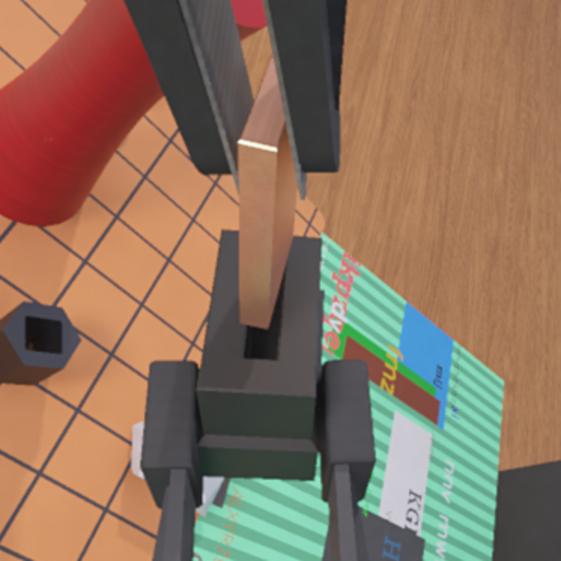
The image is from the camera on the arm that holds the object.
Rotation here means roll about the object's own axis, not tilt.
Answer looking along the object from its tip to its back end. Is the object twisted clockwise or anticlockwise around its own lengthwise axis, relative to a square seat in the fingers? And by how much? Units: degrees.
Anticlockwise, 7 degrees

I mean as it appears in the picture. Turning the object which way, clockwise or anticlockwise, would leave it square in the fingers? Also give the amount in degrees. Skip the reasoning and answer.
Anticlockwise, 7 degrees
